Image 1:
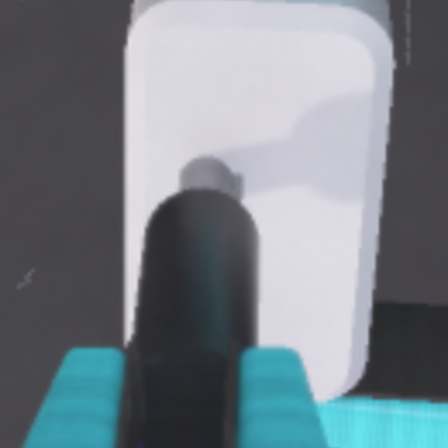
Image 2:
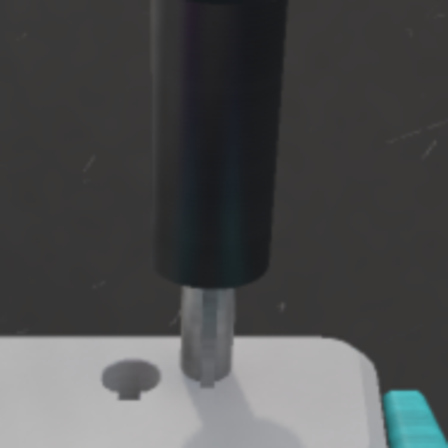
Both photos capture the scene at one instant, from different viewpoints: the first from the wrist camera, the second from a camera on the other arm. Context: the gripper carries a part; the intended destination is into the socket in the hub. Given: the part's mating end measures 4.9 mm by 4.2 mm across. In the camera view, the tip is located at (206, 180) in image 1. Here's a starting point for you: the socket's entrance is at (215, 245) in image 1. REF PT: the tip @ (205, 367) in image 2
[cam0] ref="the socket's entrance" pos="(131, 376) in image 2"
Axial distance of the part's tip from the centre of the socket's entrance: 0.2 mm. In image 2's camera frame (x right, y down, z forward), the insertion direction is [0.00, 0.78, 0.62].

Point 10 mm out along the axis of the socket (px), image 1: (210, 315)
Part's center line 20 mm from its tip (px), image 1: (197, 313)
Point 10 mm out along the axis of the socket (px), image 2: (124, 270)
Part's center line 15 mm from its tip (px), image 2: (212, 204)
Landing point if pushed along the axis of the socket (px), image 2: (206, 370)
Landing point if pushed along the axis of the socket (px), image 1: (206, 178)
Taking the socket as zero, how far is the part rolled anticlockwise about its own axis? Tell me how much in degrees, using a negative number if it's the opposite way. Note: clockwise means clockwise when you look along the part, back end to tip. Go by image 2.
3
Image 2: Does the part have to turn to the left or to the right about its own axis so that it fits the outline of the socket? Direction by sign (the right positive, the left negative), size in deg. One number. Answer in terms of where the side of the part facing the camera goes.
-3
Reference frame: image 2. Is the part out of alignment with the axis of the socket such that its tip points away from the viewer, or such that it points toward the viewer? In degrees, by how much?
0°
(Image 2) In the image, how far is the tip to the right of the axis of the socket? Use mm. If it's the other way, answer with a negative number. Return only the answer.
6.1
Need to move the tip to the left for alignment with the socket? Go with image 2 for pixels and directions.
Yes
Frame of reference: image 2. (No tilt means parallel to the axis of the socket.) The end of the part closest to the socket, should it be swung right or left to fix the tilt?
It should be swung right.
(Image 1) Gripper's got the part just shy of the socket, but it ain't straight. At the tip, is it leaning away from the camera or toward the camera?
Away
